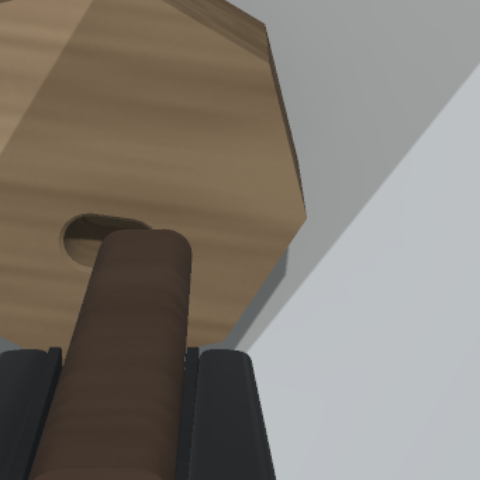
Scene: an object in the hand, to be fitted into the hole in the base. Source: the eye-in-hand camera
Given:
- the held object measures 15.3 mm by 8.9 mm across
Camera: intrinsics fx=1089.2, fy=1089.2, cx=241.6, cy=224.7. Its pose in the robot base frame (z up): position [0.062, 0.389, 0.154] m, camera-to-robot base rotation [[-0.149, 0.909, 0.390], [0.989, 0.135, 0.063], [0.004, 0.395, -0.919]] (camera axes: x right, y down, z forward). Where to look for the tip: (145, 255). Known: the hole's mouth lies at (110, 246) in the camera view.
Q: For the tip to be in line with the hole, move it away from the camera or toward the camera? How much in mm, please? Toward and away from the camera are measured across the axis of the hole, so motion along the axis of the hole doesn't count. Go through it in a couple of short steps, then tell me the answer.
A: Tip at (145, 255), hole at (110, 246)
Gap along the axis ≈ 5.8 mm
Pushed straight in, it lands at (148, 240)
Its miss has a component of 13.7 px toward the camera
Scale that way ≈ 5.4 px/mm
Offset = 13.7 / 5.4 = 2.5 mm
Final answer: away, 2.5 mm
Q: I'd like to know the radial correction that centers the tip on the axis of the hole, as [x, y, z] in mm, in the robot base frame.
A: [2.0, -6.2, 0.0]
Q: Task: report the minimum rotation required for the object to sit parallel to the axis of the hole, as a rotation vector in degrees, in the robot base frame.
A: [0, 5, 0]
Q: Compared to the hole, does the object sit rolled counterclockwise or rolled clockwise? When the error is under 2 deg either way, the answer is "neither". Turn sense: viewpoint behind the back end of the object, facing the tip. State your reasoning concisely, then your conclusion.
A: Across its tip, its midline runs from (99, 255) to (191, 254)
Matched to the hole, that would run from (99, 248) to (191, 261)
So it's rolled about 9° counterclockwise
Final answer: counterclockwise
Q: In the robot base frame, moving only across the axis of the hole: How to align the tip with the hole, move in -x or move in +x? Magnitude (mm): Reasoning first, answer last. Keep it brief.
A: Move right ≈ -6.0 mm, along [0.09, 1.00, 0.00]
Move away from the camera ≈ 2.5 mm, along [1.00, -0.09, 0.00]
x: -6.0 × 0.09 + 2.5 × 1.0 = 2.0 mm
Final answer: +x, 2.0 mm
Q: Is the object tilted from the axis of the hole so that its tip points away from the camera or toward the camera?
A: away
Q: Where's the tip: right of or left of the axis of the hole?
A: right
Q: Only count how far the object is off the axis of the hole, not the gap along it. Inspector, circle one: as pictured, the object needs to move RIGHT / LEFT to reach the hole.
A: Left
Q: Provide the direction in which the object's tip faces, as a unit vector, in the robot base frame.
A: [0.08, 0.00, -1.00]
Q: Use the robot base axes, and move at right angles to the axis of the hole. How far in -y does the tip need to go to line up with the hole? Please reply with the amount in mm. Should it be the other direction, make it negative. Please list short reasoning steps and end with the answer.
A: Move right ≈ -6.0 mm, along [0.09, 1.00, 0.00]
Move away from the camera ≈ 2.5 mm, along [1.00, -0.09, 0.00]
y: -6.0 × 1.0 + 2.5 × -0.09 = -6.2 mm
Final answer: 6.2
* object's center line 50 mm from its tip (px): (118, 399)
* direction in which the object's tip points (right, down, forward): [-0.02, -0.32, 0.95]
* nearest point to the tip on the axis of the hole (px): (106, 260)
